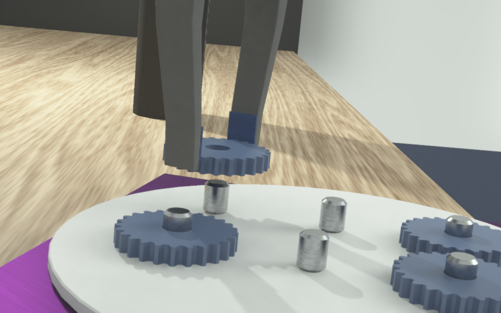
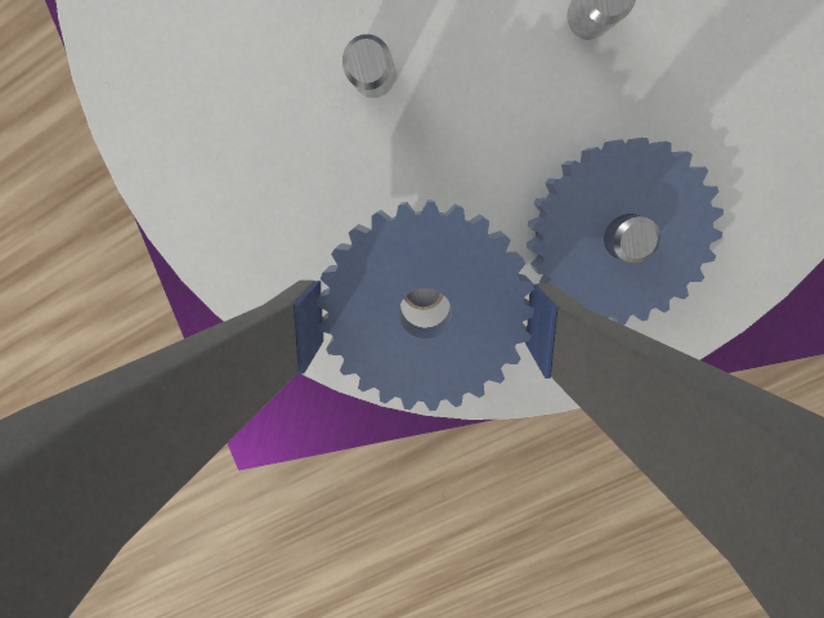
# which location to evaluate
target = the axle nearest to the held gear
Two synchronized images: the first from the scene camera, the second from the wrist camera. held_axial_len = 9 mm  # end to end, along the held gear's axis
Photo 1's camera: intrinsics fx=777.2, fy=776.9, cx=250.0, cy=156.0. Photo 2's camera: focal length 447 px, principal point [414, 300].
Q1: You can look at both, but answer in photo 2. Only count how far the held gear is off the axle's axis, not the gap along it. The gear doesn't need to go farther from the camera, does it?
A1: No, it doesn't.

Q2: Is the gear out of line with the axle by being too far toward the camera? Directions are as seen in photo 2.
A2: No

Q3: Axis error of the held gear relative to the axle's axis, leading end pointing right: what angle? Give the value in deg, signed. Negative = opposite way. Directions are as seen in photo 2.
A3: 0
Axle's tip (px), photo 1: [217, 181]
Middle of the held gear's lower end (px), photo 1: [216, 163]
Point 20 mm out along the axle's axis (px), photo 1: [220, 146]
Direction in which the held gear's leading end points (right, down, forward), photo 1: [-0.09, 0.97, 0.20]
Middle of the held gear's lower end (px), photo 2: [425, 304]
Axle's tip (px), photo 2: [423, 290]
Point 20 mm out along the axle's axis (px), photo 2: [422, 309]
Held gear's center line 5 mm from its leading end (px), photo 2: [425, 309]
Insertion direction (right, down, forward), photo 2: [0.02, -0.28, 0.96]
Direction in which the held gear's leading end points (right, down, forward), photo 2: [0.02, -0.28, 0.96]
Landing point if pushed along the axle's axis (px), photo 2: [425, 294]
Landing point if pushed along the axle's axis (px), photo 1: [214, 181]
